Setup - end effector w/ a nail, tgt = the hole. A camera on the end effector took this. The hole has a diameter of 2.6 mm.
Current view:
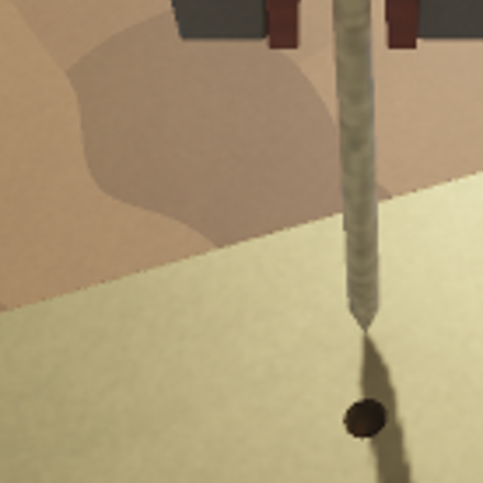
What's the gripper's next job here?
Swing the nail's top 8 degrees left and 7 degrees away from the camera, pivoting on its tip. Shift the nail 2 mm left and 6 mm towards the camera. Then slide it straight in.
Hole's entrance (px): (365, 418)
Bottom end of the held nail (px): (365, 330)
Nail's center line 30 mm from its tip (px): (351, 10)
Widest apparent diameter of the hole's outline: 45 px
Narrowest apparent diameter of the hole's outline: 38 px
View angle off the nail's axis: 31 degrees
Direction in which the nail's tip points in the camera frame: [0.03, 0.72, 0.70]
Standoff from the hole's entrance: 0 mm
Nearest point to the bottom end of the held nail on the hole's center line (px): (364, 417)
